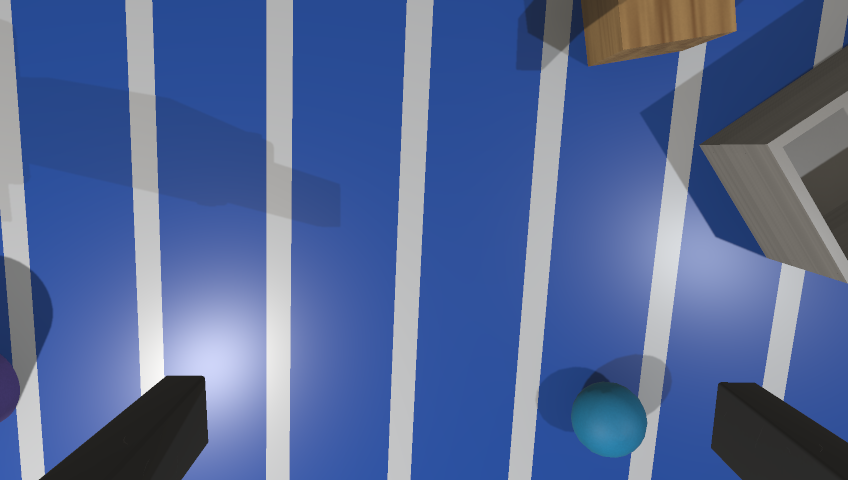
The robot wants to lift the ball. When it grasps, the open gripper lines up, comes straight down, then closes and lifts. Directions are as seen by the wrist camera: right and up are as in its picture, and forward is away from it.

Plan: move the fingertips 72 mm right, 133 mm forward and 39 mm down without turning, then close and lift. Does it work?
Yes.

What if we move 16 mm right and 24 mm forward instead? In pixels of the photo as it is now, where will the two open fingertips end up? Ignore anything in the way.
(307, 380) and (725, 385)

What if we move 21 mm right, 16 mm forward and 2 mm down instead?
(322, 398) and (765, 403)

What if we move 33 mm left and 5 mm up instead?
(49, 383) and (559, 390)
